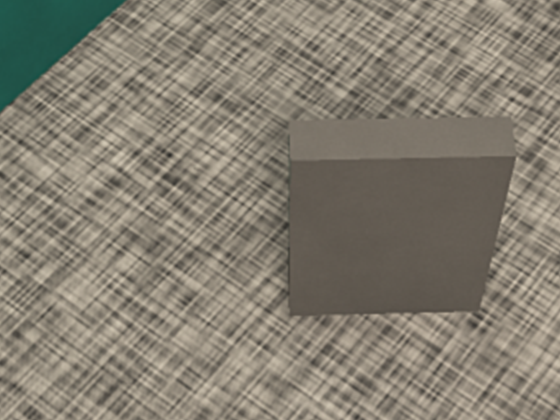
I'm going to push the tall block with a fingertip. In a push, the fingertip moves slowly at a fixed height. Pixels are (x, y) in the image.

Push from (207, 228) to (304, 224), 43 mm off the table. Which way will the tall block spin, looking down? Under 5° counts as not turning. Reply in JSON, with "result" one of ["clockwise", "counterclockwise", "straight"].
{"result": "straight"}
